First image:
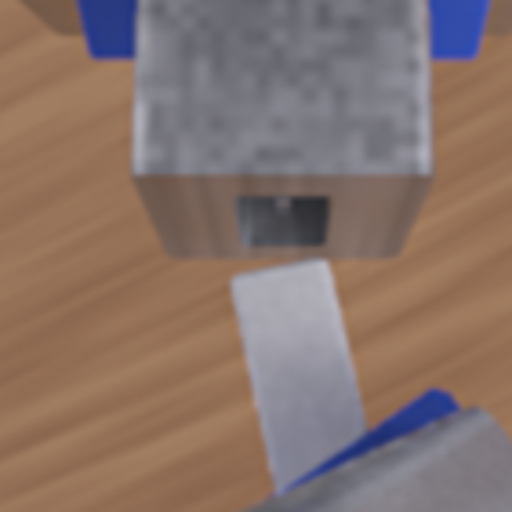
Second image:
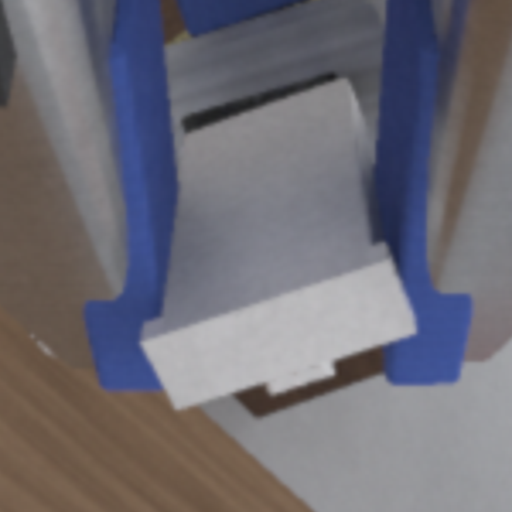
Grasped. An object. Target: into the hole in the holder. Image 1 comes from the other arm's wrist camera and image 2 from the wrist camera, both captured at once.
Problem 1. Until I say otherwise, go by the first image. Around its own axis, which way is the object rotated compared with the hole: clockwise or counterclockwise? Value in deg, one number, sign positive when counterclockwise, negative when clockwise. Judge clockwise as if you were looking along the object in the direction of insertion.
1
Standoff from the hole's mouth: 4.4 mm
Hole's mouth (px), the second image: [266, 122]
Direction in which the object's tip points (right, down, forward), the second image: [-0.03, -0.48, 0.88]
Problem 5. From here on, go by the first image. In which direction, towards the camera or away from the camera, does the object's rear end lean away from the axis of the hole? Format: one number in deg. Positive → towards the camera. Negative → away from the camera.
8
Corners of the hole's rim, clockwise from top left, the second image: [179, 117], [336, 70], [355, 127], [199, 172]
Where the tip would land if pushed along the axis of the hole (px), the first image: [282, 217]
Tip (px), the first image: [282, 302]
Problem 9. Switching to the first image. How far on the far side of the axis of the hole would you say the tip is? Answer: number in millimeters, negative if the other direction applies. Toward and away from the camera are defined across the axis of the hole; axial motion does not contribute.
-1.7
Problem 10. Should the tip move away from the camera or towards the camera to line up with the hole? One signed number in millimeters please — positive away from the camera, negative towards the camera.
1.7
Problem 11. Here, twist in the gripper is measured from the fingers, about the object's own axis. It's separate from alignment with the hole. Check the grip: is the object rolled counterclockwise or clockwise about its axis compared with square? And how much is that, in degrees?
Counterclockwise, 20°
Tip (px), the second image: [275, 130]
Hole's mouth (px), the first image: [283, 223]
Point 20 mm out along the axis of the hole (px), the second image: [202, 200]
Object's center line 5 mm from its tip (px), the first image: [304, 397]
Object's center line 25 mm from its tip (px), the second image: [278, 307]
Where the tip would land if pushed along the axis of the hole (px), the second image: [286, 115]
